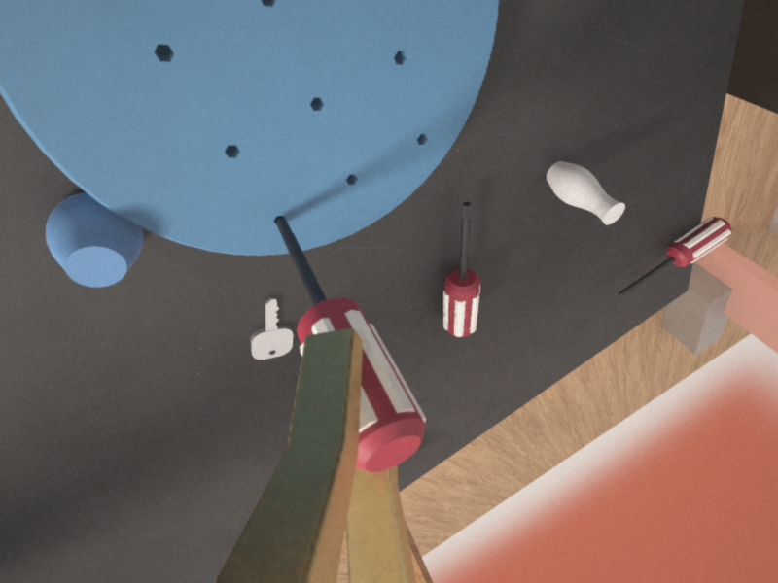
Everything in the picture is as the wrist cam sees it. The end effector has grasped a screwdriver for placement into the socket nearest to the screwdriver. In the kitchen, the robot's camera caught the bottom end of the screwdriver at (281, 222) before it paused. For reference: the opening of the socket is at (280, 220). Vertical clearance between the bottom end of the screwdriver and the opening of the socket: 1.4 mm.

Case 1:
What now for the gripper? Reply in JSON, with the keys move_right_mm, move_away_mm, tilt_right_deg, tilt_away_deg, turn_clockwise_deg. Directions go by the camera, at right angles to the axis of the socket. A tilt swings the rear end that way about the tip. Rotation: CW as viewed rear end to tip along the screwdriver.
{"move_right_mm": -0.2, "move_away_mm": 0.0, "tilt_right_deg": 0, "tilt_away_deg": 0, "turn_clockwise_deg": 0}

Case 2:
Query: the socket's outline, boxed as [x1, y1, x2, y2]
[274, 215, 286, 225]

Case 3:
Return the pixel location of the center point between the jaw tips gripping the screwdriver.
(354, 365)

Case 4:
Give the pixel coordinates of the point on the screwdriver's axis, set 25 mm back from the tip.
(299, 259)

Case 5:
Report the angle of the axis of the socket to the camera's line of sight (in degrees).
36

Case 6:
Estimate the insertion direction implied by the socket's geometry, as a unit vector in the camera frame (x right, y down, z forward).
[-0.42, -0.65, 0.63]

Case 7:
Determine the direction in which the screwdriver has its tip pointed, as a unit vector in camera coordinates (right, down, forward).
[-0.42, -0.65, 0.63]

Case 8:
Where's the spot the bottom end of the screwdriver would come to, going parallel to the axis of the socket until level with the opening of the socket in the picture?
(280, 220)

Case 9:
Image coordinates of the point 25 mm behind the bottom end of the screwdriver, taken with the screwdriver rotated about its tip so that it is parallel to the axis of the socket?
(299, 259)

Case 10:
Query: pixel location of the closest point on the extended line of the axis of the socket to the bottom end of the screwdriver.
(280, 222)

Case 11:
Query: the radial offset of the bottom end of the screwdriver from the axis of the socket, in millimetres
0.2
